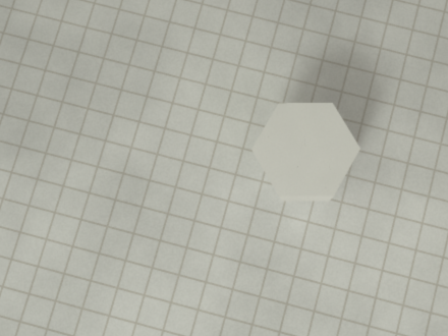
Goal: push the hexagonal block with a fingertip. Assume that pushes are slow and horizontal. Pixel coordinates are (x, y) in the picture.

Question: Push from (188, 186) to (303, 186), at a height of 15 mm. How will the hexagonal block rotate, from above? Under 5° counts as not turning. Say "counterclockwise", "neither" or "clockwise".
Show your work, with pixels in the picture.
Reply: In the picture, it goes mostly right.
The center of mass is at (305, 155).
The push's line passes below the center of mass.
Pushing right, below the center of mass, turns it counterclockwise.
Answer: counterclockwise
